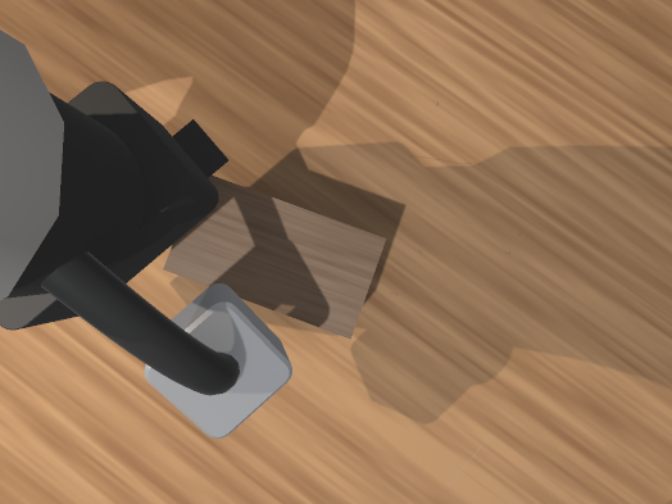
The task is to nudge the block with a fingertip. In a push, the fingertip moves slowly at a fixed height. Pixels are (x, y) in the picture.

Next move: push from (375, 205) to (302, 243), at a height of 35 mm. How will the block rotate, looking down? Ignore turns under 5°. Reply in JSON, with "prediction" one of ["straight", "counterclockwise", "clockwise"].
{"prediction": "clockwise"}
